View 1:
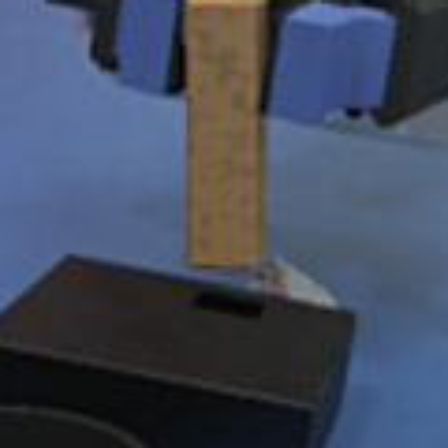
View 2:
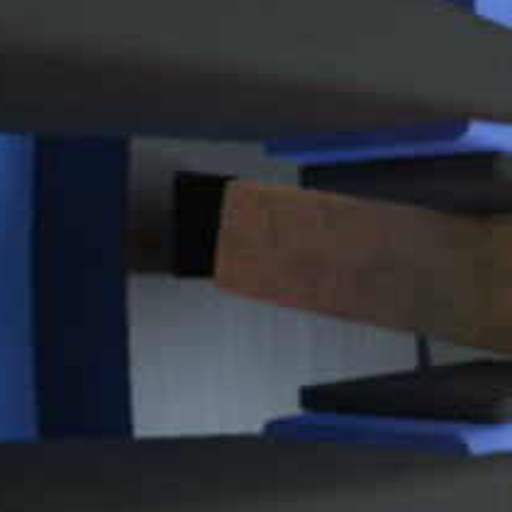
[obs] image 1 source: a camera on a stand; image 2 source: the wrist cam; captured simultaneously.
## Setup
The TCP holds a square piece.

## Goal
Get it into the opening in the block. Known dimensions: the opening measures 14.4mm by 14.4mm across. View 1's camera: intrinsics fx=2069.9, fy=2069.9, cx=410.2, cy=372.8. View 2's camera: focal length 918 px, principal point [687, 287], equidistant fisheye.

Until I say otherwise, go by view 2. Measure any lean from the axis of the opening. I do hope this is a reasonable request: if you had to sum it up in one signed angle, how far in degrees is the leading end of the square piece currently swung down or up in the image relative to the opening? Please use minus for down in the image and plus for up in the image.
+9.0°
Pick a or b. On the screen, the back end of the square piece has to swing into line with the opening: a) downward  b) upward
b
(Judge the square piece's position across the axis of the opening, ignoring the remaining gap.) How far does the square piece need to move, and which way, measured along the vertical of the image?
2 mm toward the top
